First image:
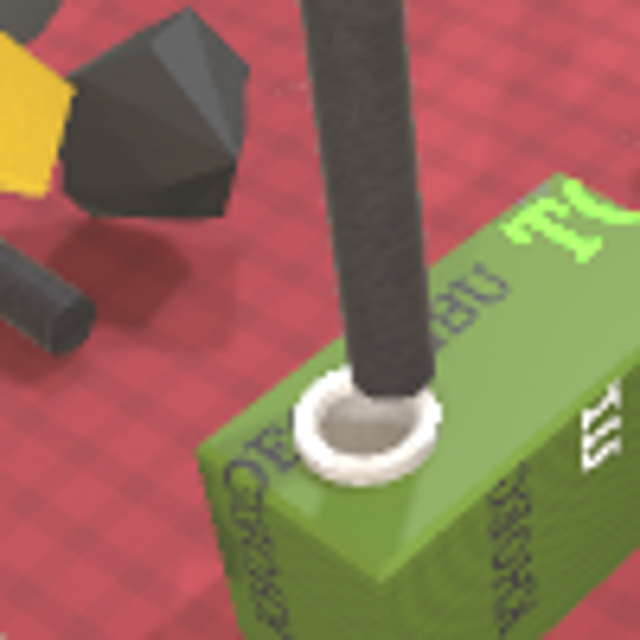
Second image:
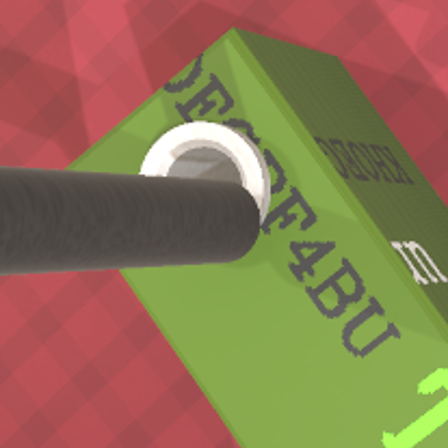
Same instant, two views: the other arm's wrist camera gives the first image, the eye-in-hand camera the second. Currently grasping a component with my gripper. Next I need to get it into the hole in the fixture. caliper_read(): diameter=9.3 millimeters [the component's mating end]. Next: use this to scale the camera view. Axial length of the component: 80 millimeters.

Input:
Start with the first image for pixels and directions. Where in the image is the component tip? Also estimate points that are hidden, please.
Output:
(393, 373)
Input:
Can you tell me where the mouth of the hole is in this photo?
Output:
(365, 416)
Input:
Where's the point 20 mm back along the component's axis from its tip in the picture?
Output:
(376, 232)
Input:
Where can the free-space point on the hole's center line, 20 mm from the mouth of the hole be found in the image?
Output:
(346, 277)
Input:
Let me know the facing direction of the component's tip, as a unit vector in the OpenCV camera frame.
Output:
[-0.01, 0.59, 0.81]
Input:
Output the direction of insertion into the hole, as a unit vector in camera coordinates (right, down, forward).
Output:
[-0.01, 0.59, 0.81]
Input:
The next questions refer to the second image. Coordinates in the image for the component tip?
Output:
(224, 221)
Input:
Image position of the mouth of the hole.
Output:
(199, 189)
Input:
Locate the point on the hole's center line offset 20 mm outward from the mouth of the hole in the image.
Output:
(112, 185)
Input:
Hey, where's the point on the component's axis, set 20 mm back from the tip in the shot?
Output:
(138, 221)
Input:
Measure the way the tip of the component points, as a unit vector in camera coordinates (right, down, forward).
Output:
[0.23, 0.00, 0.97]
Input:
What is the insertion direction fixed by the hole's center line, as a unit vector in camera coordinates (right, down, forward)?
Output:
[0.23, 0.00, 0.97]
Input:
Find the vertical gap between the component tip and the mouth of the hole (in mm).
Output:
1.8
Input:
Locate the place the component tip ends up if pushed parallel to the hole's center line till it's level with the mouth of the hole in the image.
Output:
(231, 221)
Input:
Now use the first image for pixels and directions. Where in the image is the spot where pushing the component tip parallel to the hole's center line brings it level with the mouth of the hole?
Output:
(394, 385)
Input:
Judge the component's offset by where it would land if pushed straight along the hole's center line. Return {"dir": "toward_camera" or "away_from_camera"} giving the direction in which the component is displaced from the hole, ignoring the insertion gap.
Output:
{"dir": "away_from_camera"}
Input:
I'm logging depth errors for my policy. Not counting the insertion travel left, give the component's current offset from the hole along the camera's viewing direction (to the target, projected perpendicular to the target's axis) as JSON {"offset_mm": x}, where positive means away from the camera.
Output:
{"offset_mm": 4.0}
